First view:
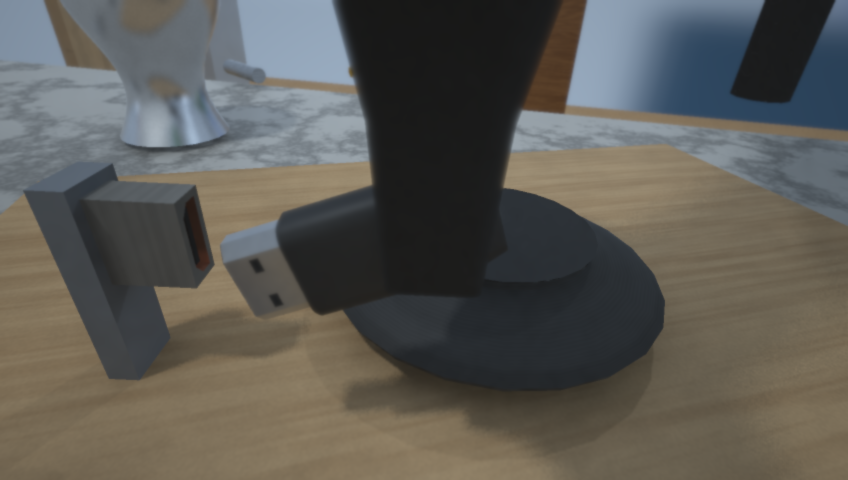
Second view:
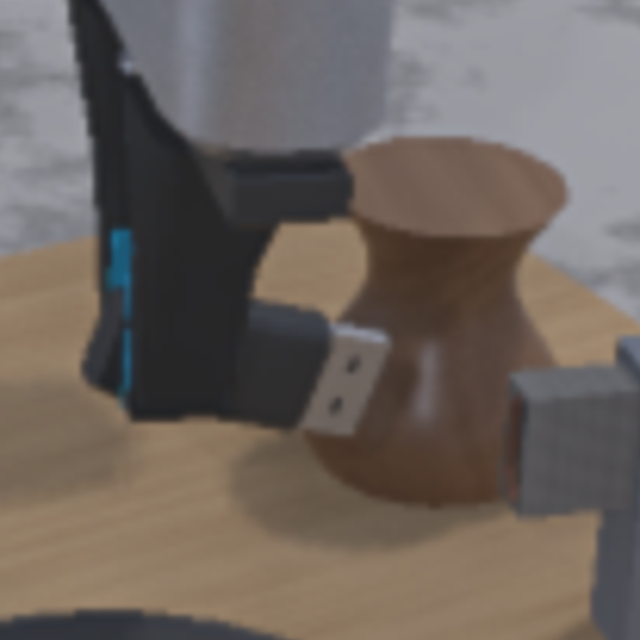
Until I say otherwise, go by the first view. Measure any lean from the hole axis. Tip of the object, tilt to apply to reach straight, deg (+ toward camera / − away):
5.8°

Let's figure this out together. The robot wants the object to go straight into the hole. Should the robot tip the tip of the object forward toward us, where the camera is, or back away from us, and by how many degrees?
Forward toward us, 5.8 degrees.

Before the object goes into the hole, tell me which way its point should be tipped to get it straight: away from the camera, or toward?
Toward

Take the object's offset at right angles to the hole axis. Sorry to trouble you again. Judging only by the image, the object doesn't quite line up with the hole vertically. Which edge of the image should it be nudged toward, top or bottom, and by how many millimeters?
Top, 7 mm

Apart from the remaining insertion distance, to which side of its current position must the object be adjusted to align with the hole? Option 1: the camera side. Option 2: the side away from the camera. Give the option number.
2

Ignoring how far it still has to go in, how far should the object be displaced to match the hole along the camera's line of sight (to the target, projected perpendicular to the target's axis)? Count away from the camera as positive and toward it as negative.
+15 mm

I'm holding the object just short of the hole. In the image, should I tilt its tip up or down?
Up

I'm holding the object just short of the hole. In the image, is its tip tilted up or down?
Down

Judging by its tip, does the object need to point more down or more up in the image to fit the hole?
up
